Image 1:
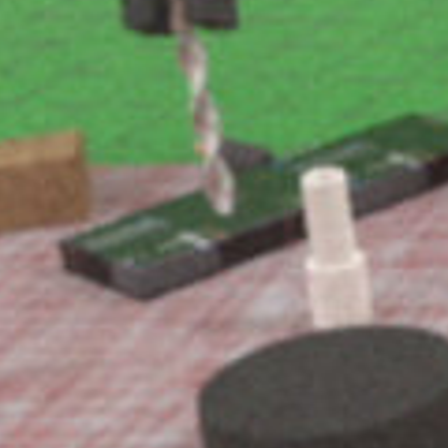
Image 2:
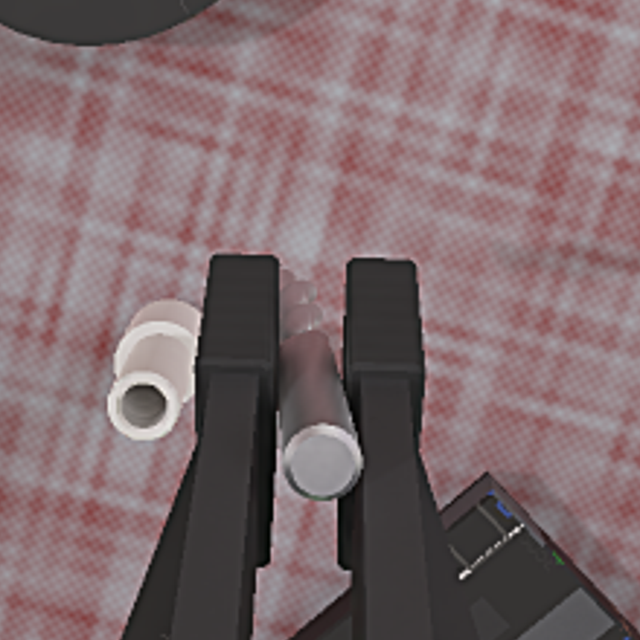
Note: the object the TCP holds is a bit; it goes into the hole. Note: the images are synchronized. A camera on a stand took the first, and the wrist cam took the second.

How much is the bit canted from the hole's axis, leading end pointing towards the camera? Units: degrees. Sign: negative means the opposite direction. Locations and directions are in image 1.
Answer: -2

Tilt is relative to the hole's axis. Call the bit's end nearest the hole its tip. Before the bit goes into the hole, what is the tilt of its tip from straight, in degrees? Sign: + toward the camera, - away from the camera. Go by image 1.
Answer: -2°

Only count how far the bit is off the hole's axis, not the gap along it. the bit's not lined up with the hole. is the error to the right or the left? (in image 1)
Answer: to the left

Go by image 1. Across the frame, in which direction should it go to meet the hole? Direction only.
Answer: right

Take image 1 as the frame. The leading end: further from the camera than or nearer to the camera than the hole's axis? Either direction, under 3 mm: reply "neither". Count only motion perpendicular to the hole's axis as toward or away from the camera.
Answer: Nearer

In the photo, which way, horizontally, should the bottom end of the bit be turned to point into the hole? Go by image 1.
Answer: Left

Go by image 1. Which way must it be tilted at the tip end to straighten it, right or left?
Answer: left

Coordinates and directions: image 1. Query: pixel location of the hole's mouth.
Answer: [322, 175]

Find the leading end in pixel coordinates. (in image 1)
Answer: [223, 209]

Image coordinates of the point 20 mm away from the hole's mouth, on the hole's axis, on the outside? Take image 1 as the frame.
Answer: [311, 97]

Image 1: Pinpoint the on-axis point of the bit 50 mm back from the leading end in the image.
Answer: [180, 9]

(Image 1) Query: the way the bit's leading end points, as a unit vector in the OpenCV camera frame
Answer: [0.15, 0.96, 0.25]

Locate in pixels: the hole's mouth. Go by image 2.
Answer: [143, 407]

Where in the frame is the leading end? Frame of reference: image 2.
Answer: [292, 287]

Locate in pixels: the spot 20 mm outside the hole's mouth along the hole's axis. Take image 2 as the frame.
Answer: [124, 454]

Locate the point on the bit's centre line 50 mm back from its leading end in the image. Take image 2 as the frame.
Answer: [306, 370]

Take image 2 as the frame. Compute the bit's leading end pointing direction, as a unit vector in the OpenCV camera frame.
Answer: [-0.04, -0.13, 0.99]

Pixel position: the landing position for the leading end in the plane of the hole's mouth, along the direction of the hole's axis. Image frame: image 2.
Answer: [292, 287]

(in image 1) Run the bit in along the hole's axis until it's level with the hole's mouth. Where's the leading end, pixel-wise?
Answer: [223, 210]

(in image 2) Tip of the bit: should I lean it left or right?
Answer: Right.

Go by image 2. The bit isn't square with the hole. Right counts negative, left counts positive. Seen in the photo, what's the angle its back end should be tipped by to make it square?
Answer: 2°

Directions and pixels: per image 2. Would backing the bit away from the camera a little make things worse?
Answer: No

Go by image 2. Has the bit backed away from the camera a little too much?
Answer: No
